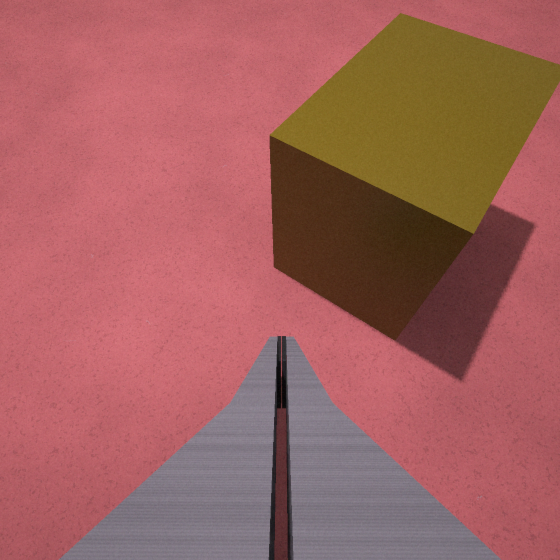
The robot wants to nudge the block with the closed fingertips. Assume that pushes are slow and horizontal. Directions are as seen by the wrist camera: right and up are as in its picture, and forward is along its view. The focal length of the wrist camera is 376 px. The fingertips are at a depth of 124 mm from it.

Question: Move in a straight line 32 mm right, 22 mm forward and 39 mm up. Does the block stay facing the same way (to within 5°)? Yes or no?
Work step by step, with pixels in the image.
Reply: The push goes from [281, 358] to [364, 247].
In the image, it goes mostly up.
The center of mass is at [397, 182]. Projected to the push's height, it's at [384, 217].
The push's line passes through the center of mass.
Pushing up, through the center of mass, slides it with almost no turn.
Answer: Yes
